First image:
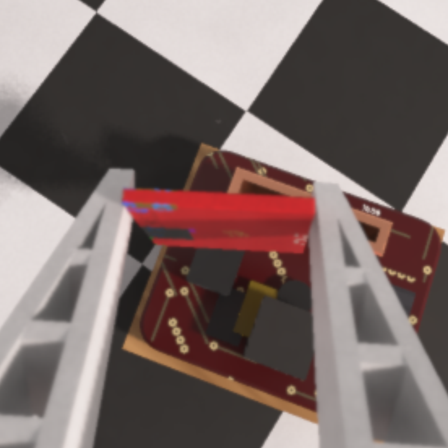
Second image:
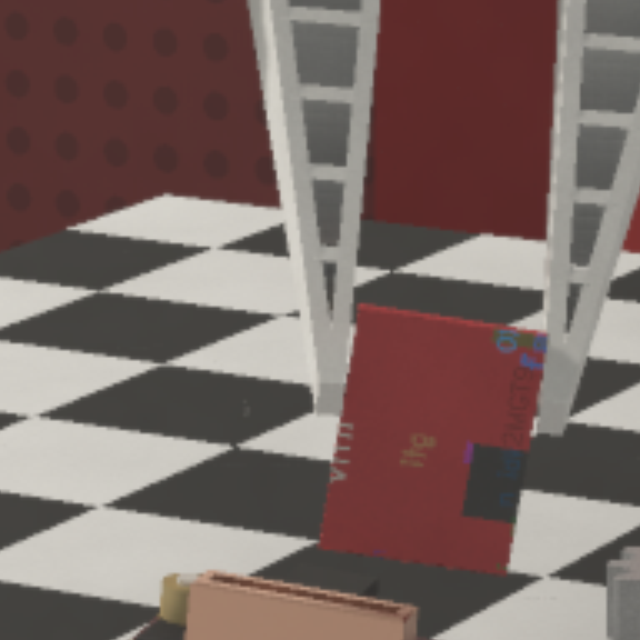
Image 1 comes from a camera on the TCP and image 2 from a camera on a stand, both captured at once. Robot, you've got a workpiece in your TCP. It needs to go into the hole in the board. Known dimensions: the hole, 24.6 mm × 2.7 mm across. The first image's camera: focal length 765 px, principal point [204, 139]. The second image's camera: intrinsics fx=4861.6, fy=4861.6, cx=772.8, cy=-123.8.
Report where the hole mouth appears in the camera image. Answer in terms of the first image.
[308, 210]

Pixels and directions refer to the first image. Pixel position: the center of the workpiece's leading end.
[229, 242]

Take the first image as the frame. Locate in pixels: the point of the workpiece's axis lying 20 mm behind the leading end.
[222, 219]

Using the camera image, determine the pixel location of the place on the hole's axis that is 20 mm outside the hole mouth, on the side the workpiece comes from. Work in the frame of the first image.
[325, 185]

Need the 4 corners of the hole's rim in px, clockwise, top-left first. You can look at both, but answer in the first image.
[243, 179], [380, 228], [375, 243], [237, 193]

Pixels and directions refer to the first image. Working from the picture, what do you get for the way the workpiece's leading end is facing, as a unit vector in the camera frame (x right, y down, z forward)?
[0.08, 0.29, 0.95]

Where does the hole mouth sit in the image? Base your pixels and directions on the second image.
[304, 593]

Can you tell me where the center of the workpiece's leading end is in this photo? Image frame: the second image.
[412, 560]

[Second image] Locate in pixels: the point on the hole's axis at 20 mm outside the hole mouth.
[319, 440]

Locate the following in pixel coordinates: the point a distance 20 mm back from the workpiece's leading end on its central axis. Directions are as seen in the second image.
[438, 410]

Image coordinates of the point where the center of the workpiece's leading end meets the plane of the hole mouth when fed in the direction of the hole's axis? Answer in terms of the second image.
[410, 584]

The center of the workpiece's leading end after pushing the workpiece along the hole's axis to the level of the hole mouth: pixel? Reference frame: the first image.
[228, 245]

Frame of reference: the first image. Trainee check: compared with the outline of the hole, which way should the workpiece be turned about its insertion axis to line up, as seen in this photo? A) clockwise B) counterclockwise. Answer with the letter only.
A

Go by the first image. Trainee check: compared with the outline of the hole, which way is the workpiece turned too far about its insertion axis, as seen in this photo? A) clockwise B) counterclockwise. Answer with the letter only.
B

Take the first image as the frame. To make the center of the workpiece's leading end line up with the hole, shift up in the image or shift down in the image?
Up

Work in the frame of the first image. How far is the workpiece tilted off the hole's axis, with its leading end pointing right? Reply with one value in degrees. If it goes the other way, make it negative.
4

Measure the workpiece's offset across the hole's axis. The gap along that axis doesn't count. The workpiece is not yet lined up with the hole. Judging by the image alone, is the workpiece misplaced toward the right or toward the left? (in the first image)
Toward the left

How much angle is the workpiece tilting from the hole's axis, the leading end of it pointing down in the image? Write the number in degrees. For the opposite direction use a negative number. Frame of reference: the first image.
1
